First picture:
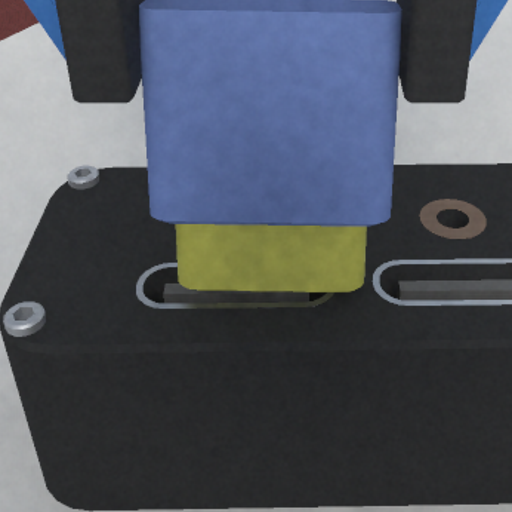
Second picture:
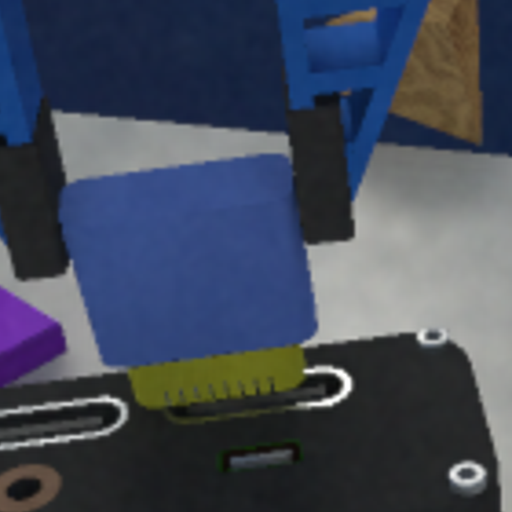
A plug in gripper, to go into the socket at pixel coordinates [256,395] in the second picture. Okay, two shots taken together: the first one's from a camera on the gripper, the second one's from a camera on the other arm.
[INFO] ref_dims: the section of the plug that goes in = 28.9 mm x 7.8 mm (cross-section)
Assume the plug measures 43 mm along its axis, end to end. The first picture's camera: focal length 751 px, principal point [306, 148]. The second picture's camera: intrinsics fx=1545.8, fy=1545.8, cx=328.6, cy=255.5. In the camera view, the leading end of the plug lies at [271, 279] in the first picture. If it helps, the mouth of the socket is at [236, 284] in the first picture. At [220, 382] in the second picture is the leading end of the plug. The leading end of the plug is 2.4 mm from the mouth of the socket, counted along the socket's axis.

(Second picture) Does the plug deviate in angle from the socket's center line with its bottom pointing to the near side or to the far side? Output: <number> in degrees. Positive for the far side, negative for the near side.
12
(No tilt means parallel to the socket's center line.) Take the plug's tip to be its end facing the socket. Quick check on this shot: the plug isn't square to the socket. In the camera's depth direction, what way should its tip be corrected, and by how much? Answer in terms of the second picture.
Toward the camera, 12°
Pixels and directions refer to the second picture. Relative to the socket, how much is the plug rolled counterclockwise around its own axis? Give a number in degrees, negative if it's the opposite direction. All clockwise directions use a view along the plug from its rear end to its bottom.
-1
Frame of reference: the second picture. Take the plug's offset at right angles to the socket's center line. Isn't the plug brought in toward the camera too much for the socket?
No
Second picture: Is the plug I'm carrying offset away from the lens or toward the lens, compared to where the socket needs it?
It's offset away from the lens.
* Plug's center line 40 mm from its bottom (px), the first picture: [271, 22]
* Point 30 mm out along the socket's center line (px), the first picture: [226, 120]
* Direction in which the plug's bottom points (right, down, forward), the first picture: [-0.02, 0.94, 0.35]
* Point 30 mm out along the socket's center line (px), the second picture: [230, 241]
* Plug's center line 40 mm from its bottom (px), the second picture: [178, 202]
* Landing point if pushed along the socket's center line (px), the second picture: [222, 394]
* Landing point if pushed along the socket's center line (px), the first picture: [271, 290]
